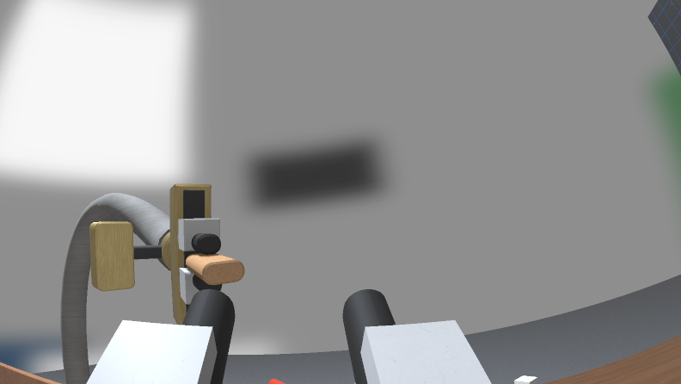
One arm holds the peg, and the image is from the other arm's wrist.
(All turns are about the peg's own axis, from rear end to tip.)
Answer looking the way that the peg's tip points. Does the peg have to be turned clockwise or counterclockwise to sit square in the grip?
Counterclockwise
